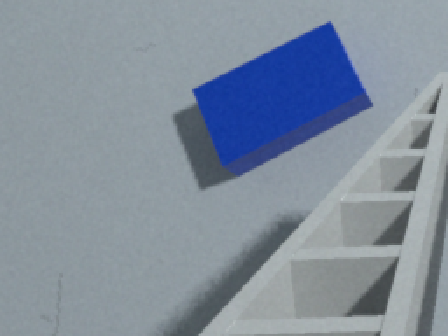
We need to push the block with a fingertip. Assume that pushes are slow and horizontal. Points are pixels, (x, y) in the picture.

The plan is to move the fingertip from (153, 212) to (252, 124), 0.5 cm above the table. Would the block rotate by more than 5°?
No.
